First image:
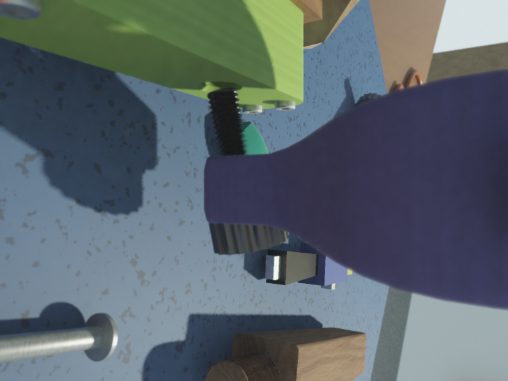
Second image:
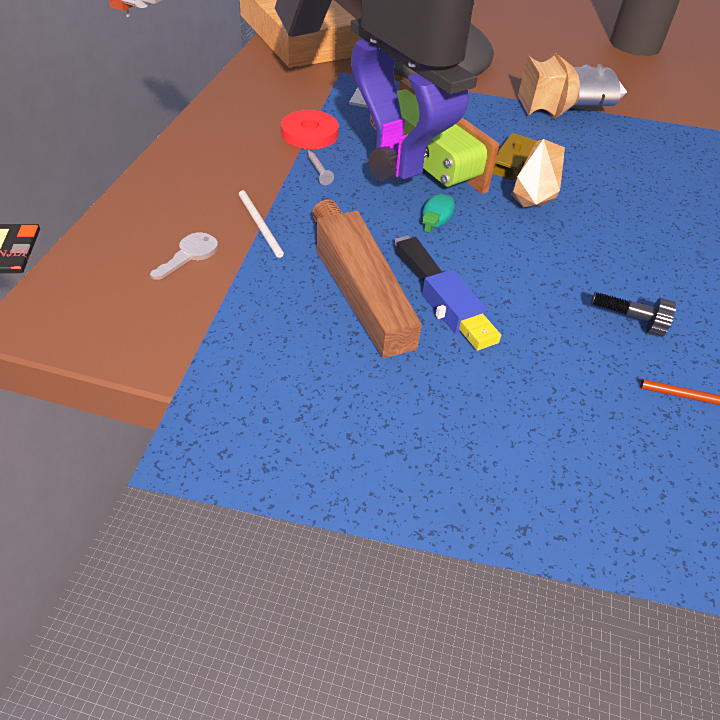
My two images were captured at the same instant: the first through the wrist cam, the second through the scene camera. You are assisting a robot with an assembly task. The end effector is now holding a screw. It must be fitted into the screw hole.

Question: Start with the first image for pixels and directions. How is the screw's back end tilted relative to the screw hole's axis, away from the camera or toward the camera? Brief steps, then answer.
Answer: If it were straight, the screw would be seen about 77° from end-on
It's seen about 80° from end-on
Its back end leans 80 - 77 = 3° away from the camera, so its tip points toward the camera
Final answer: away
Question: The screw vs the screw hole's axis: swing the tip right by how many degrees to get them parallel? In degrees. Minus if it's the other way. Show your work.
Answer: Tip at x=222, y=91
30 mm back along its center line: x=244, y=210
If it were straight, that would be at x=222, y=212
The difference has a component of 22.9 px right
At about 4.02 px/mm, that's 22.9 / 4.02 = 5.7 mm
Its back end leans asin(5.7 / 30) = 11° that way, so its tip points left
Final answer: 11
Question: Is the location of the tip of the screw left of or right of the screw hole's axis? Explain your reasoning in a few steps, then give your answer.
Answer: Tip at x=222, y=91, screw hole at x=218, y=87
Gap along the axis ≈ 0.9 mm
Pushed straight in, it lands at x=222, y=87
Its miss has a component of 3.1 px right
Scale that way ≈ 4.08 px/mm
Offset = 3.1 / 4.08 = 0.8 mm
Final answer: right
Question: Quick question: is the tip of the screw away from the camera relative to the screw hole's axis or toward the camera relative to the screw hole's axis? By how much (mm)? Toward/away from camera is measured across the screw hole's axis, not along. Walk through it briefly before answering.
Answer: The first image: tip at x=222, y=91, screw hole at x=218, y=87
The second image: tip at x=423, y=151, screw hole at x=423, y=151
Let g be the gap along the axis, d the offset away from the first image's camera, and s the offset to the right in the first image
s ≈ 0.8 mm
In the first image it looks 0.9 mm out along the axis: 0.97 g + 0.23 d = 0.9
In the second image it looks 0.2 mm across the axis (down is positive): 0.96 d - 0.3 s = 0.2
Solving: g = 0.8 mm, d = 0.5 mm
Final answer: away, 0.5 mm
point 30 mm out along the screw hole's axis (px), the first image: x=218, y=209
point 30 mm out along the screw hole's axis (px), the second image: x=384, y=163
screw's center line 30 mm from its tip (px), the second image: x=390, y=161
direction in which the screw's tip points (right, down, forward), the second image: [0.72, -0.39, 0.57]
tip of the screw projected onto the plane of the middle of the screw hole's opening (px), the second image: x=424, y=151
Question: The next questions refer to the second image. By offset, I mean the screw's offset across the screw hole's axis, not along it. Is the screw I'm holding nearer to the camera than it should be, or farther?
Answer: It's nearer than it should be.
